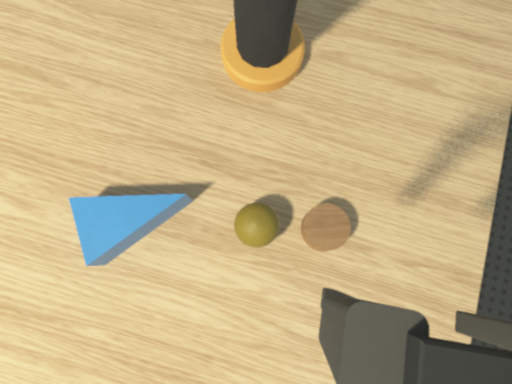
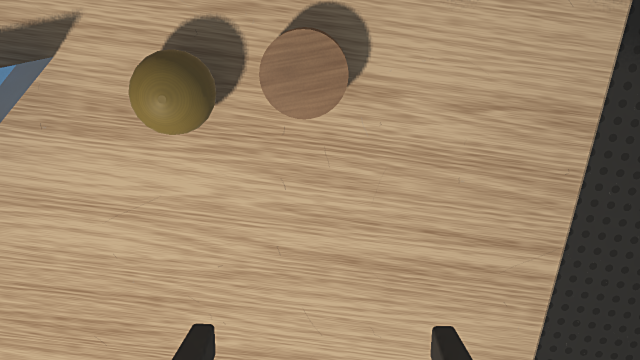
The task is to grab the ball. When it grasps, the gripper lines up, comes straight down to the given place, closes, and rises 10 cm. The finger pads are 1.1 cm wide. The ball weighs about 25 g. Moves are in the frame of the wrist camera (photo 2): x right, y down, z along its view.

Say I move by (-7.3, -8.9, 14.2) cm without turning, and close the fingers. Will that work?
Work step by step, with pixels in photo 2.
Open fingertips: (123, 96) and (239, 97)
Their height above the table: 1.4 cm
Way in: clear.
The fingers overlap it by 2.9 cm from their tips.
Width at the pads: 4.2 cm
Once gripped, the pads press on it head-on.
Weight: about 25 g
Center of mass: (173, 92), 0.4 cm horizontally from the middle of where it's gripped
The pads can hold that.
Answer: Yes.
